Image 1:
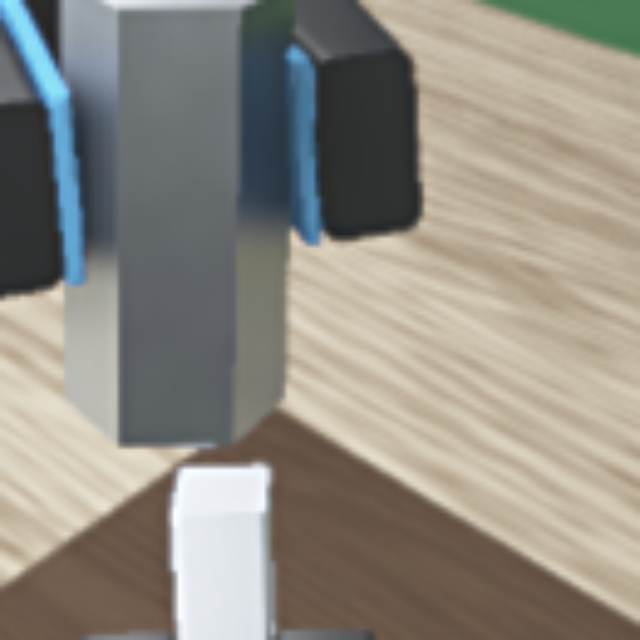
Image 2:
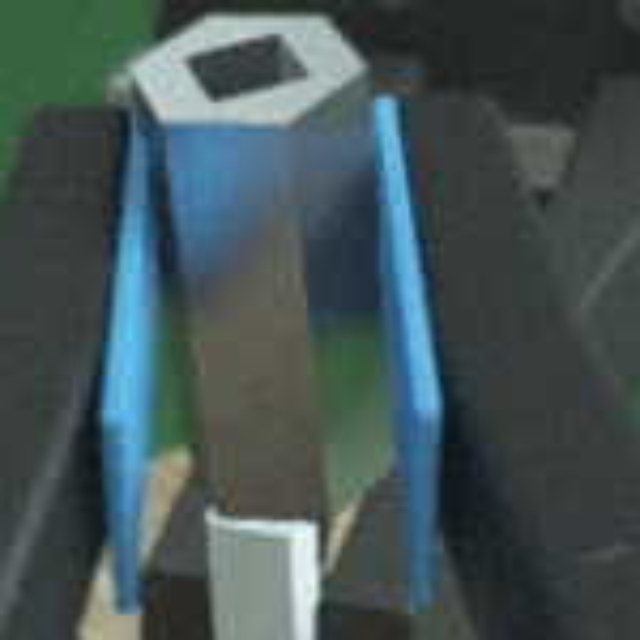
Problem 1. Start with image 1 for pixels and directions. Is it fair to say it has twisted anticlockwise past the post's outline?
Yes
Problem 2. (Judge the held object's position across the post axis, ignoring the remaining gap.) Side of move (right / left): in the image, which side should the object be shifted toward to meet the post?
Right
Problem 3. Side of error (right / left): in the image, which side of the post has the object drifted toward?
Left
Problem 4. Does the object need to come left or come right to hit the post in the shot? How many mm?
Right, 2.9 mm
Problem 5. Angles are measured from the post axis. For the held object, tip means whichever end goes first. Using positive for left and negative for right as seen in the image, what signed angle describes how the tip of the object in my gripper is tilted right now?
3°
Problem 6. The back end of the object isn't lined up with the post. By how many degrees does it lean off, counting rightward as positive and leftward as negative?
+3°
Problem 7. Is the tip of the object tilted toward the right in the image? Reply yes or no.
no
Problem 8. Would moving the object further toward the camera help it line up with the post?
Yes
